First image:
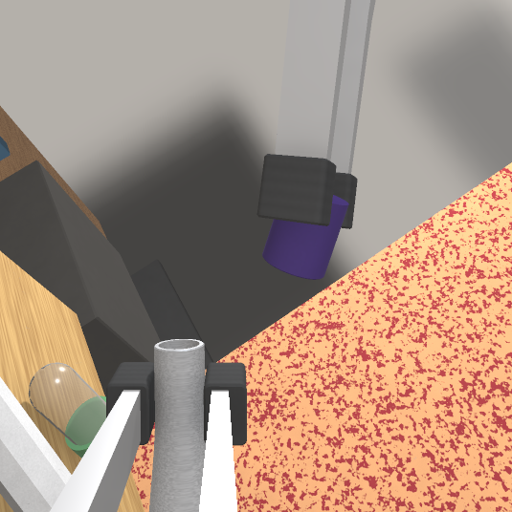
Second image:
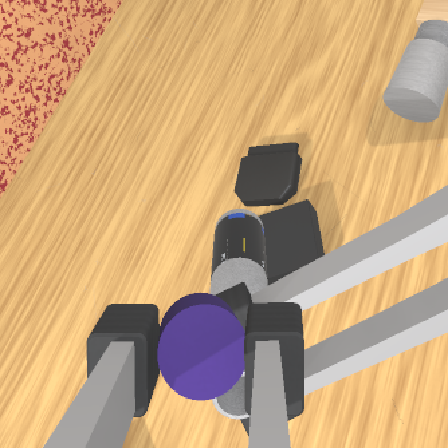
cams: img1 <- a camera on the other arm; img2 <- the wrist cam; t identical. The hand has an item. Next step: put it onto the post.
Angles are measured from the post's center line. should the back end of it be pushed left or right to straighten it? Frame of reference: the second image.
left
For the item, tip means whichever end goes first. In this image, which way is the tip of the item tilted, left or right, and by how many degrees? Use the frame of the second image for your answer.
Left, 4 degrees
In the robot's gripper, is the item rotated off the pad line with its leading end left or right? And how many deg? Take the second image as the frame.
8° left
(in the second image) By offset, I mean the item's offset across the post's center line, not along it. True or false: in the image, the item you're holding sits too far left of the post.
True
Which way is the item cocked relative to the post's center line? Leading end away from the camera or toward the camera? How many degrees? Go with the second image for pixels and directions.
23° away
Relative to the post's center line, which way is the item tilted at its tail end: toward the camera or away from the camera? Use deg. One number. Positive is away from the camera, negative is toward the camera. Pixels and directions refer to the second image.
-23
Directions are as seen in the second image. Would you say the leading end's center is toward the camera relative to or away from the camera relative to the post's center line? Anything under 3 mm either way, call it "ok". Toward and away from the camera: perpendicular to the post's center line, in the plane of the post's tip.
Toward
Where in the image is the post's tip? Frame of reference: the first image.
(179, 344)
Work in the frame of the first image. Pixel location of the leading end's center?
(292, 265)
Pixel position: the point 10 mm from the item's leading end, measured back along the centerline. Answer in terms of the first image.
(304, 229)
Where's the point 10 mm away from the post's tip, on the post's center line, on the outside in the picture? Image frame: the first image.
(178, 305)
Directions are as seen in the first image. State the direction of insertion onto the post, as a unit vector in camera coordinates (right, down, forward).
[0.03, 0.99, -0.11]
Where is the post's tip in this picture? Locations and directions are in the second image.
(238, 396)
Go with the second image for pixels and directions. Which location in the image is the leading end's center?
(199, 333)
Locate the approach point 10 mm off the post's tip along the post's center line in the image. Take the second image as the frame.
(238, 424)
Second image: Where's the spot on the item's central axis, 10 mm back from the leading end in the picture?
(201, 342)
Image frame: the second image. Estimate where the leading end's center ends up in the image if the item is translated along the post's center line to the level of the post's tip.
(203, 285)
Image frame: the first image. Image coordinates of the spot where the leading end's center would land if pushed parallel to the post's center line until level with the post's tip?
(296, 345)
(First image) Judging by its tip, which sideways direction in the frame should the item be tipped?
Right
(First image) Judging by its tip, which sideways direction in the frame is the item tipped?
Left
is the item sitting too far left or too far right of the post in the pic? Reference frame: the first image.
too far right
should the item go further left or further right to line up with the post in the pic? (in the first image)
further left
